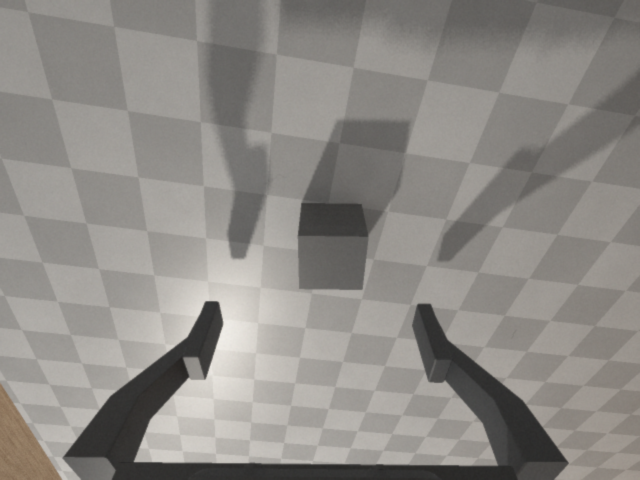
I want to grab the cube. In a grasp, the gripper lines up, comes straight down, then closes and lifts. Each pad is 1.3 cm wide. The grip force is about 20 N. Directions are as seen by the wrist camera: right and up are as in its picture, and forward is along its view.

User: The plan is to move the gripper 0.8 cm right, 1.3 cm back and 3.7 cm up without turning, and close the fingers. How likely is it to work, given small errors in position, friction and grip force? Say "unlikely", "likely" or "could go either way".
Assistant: likely
